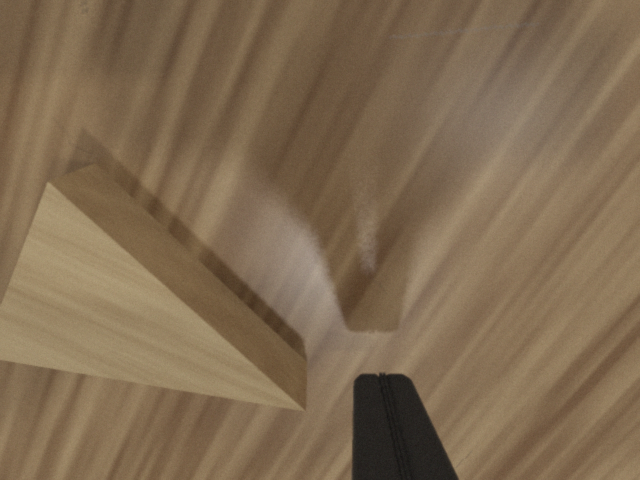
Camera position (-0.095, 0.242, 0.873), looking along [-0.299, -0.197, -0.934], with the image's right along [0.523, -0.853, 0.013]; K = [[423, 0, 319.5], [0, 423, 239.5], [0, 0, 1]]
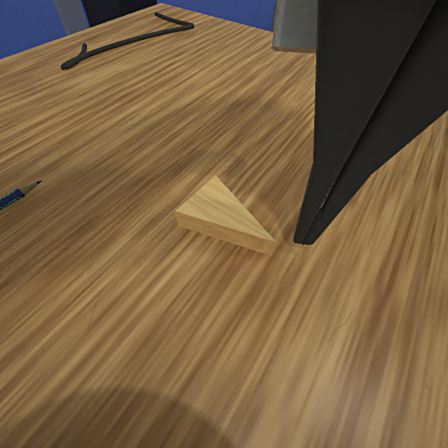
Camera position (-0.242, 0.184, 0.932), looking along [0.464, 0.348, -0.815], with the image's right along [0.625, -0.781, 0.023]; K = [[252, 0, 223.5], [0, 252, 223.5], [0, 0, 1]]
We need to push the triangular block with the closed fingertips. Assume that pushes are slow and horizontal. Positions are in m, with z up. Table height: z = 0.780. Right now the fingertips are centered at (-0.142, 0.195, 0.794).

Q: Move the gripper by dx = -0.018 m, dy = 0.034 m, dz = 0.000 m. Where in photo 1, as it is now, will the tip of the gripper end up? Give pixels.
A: (211, 373)

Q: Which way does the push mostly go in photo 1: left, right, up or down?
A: left

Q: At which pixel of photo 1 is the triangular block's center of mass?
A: (136, 304)

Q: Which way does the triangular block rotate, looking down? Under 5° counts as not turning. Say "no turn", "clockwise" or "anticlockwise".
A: clockwise

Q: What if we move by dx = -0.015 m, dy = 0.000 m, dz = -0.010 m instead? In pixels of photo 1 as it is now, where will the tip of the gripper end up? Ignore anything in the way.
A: (343, 396)

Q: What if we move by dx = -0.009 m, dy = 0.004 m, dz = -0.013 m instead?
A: (343, 364)

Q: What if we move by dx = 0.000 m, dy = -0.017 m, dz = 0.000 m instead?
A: (440, 409)
